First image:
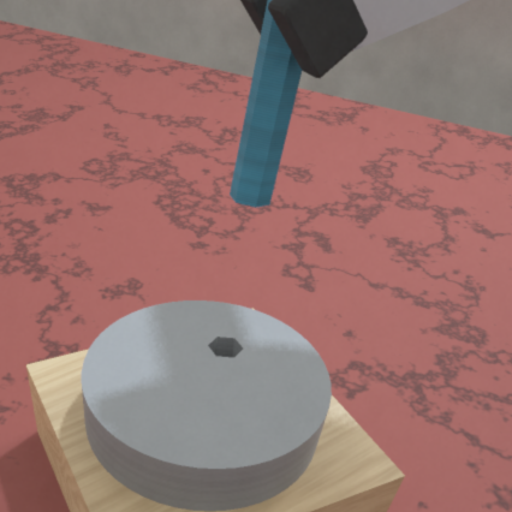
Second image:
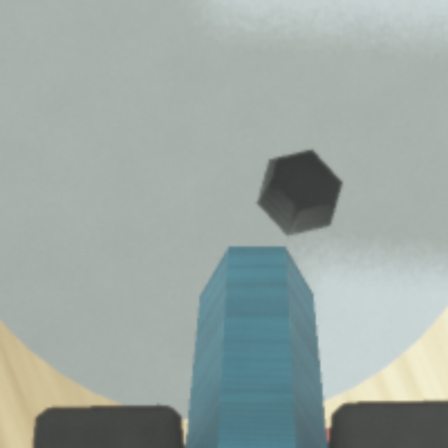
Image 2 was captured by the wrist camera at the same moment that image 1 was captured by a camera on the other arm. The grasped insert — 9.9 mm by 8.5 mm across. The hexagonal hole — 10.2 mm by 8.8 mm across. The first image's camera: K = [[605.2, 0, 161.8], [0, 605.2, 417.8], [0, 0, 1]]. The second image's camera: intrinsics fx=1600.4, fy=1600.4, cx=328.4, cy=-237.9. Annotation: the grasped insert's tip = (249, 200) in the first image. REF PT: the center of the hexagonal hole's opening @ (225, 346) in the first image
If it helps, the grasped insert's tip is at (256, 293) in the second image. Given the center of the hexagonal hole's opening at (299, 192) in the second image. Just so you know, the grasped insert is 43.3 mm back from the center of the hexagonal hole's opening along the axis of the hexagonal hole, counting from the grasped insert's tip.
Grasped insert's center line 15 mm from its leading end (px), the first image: (264, 131)
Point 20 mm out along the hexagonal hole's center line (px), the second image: (281, 227)
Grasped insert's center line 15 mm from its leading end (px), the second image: (256, 364)
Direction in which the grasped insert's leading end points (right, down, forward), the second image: [-0.04, -0.04, 1.00]
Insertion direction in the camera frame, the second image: [0.07, 0.09, 0.99]
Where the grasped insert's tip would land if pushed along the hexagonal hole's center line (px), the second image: (302, 202)
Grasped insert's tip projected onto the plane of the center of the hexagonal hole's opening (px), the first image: (229, 346)
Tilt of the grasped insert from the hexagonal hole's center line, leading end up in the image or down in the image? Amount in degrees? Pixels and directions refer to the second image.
7° up
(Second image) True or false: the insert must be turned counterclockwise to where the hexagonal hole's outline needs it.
True
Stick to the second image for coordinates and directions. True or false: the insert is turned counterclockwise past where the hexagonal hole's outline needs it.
False
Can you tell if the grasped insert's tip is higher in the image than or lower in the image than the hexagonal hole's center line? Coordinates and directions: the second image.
Lower
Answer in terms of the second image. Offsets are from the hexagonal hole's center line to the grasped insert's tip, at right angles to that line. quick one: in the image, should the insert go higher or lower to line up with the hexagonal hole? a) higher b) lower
a
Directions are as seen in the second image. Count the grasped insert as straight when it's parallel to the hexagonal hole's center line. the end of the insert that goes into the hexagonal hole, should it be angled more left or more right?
right
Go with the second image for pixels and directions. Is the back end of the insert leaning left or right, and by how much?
Right, 7°
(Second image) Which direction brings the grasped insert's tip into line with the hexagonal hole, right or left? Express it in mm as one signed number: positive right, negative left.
-0.3
